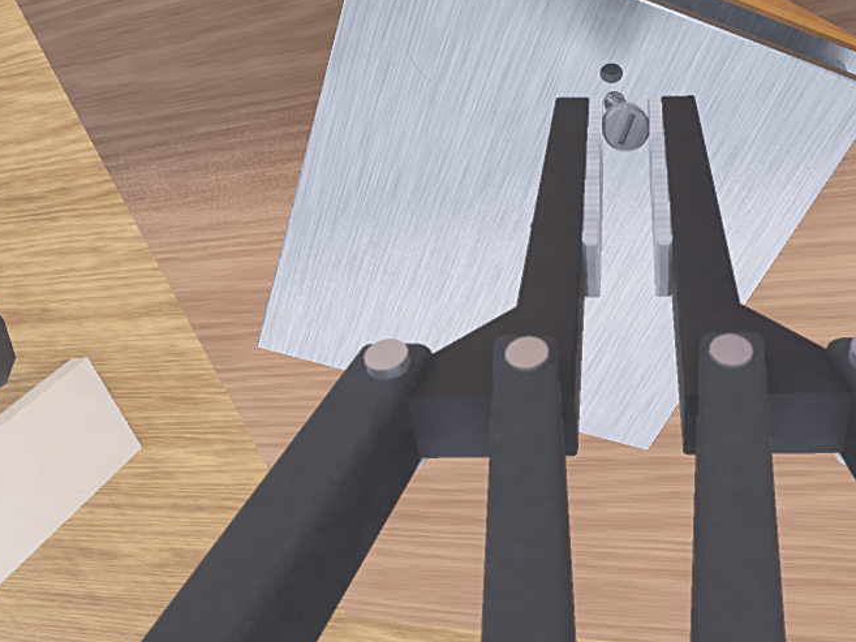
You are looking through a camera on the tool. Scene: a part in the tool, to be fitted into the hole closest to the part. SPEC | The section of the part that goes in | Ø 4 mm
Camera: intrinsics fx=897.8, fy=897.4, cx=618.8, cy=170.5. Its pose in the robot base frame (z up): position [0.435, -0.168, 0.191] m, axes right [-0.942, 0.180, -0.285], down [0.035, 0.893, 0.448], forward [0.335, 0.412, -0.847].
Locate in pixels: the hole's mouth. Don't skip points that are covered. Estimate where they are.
[611, 73]
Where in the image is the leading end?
[614, 101]
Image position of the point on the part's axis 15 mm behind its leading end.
[621, 116]
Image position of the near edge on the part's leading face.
[613, 90]
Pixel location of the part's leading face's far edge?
[614, 111]
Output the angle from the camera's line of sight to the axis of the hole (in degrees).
29°
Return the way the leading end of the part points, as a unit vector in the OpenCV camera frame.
[-0.08, -0.25, 0.96]
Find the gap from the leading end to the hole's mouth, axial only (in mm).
11 mm
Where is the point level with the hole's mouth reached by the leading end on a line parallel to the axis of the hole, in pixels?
[614, 72]
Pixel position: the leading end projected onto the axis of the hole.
[611, 101]
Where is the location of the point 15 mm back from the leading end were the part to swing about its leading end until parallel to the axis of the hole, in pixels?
[613, 145]
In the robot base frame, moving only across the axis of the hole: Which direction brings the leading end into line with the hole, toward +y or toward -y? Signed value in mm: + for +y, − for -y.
0
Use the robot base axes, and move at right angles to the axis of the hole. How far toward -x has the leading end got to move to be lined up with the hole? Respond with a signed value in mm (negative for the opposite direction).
-1
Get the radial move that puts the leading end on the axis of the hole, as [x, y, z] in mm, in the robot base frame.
[0.6, 0.0, 0.2]
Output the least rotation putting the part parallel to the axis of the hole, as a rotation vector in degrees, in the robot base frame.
[-18, 8, -6]
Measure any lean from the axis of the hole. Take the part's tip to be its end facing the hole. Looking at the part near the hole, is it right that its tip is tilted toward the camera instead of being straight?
No
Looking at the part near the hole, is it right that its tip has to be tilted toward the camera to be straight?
Yes
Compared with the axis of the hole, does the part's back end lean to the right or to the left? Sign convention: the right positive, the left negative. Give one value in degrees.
4
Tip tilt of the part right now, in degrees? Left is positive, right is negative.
+4°
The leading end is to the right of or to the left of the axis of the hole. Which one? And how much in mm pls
Right, 1 mm
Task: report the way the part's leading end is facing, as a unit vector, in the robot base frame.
[0.39, 0.16, -0.91]
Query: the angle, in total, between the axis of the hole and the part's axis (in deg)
21°
